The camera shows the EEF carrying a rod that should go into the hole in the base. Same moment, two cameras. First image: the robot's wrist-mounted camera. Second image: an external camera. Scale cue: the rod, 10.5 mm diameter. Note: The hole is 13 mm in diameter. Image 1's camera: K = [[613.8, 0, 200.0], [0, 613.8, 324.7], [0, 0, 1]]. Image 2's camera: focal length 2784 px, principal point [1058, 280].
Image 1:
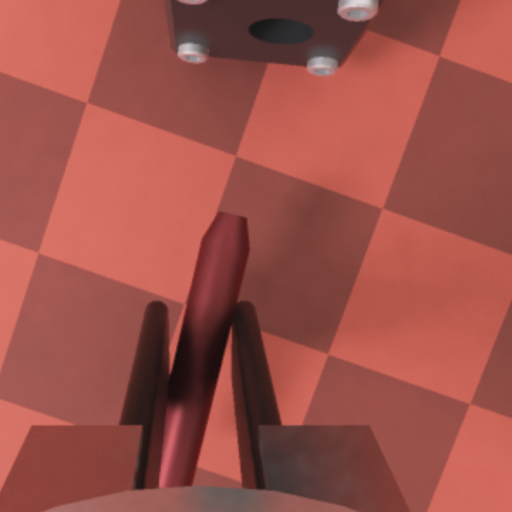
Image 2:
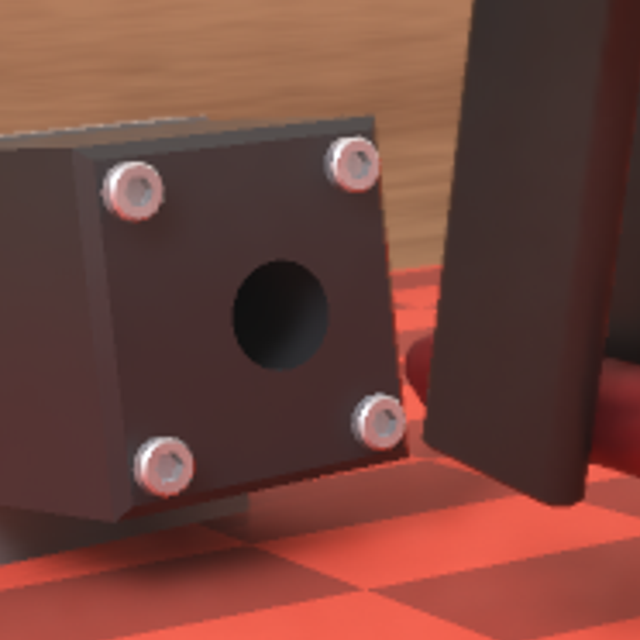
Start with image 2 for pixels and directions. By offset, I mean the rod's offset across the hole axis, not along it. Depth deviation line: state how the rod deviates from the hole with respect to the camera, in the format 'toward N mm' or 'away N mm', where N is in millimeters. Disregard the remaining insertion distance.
toward 5 mm
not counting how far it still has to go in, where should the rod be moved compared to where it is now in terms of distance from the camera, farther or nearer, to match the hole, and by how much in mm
farther, 5 mm
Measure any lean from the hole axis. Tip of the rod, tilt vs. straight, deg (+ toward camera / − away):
-6°
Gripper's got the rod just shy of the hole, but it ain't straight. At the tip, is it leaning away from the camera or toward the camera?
Away
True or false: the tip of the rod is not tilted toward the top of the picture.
False
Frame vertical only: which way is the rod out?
Toward the bottom
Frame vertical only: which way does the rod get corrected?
Toward the top
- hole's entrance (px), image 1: [280, 31]
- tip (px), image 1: [233, 214]
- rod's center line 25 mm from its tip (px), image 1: [205, 329]
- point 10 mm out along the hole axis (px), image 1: [275, 83]
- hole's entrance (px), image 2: [281, 315]
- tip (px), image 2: [429, 363]
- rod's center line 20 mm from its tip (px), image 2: [525, 390]
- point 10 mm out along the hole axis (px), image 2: [330, 318]
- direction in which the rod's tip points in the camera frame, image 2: [-0.66, -0.11, 0.74]
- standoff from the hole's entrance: 36 mm
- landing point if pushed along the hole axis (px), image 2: [242, 350]
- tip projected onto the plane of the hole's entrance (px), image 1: [251, 35]
